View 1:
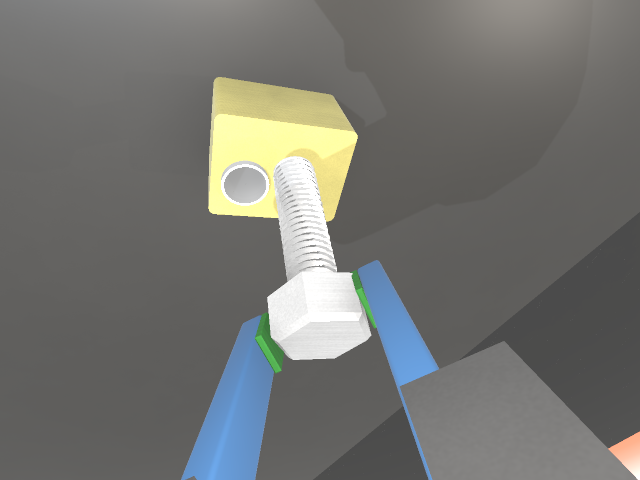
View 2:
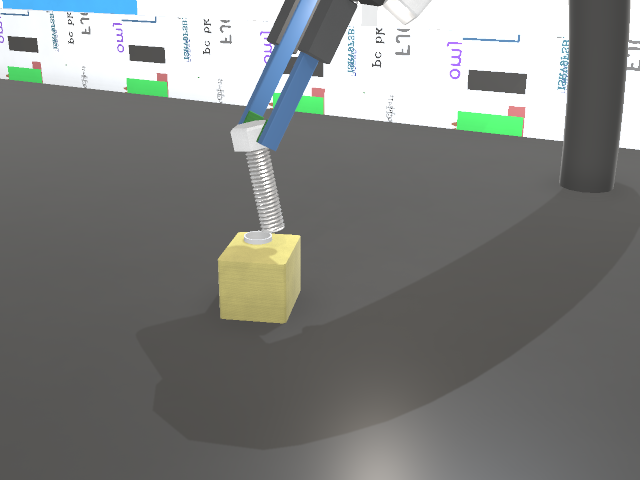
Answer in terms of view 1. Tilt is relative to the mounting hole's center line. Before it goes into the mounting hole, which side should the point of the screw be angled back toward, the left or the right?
It should be angled back toward the left.

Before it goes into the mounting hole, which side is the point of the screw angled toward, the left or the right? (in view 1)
It's angled toward the right.

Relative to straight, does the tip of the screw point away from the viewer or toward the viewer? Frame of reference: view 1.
toward

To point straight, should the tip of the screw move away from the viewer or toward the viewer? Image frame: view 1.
away

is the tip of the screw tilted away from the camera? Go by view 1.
no

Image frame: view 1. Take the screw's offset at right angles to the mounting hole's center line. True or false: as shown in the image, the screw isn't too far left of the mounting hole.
True

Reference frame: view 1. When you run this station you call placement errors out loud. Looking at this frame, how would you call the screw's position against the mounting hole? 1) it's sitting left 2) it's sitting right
2

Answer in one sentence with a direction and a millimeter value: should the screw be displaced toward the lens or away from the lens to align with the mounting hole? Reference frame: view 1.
It should be displaced 10.6 mm away from the lens.

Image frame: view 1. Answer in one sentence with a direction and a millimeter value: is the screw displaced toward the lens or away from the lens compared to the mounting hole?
It is displaced 10.6 mm toward the lens.
